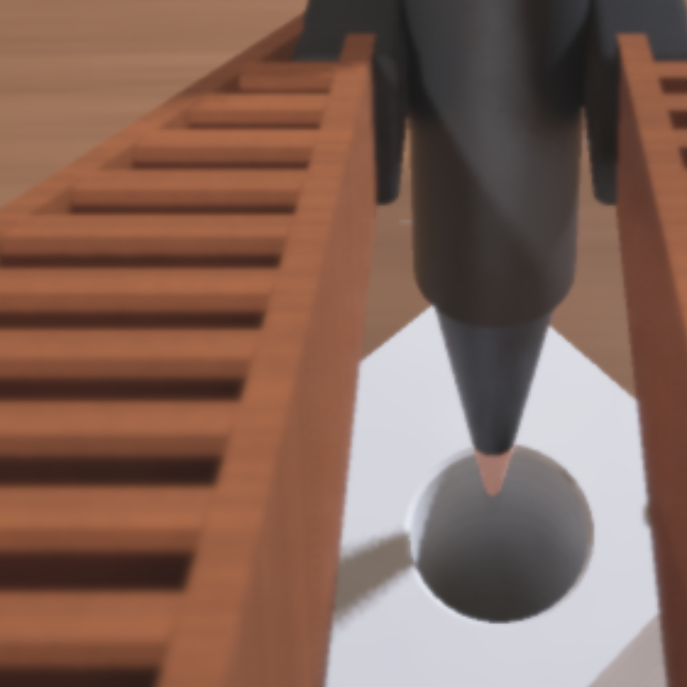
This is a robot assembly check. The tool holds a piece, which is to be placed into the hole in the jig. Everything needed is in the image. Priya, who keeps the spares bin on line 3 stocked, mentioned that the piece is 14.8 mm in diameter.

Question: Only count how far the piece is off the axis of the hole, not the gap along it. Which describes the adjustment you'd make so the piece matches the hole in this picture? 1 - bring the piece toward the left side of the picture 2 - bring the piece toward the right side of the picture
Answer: 2
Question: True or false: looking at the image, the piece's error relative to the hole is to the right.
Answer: False
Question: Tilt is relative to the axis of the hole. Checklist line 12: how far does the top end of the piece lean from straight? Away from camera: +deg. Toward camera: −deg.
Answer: 7°
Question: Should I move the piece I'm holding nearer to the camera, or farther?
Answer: I should move it nearer.
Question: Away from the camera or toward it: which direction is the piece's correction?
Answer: Toward the camera.
